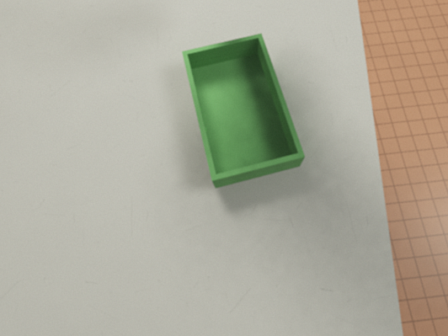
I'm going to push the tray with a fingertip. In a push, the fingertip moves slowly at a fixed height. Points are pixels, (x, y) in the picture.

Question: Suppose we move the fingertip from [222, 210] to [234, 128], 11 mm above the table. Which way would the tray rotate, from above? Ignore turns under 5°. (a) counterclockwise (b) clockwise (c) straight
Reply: c

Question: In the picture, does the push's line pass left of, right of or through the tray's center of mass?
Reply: Through it

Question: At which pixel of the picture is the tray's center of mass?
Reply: [239, 109]

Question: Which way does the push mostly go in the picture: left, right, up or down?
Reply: up
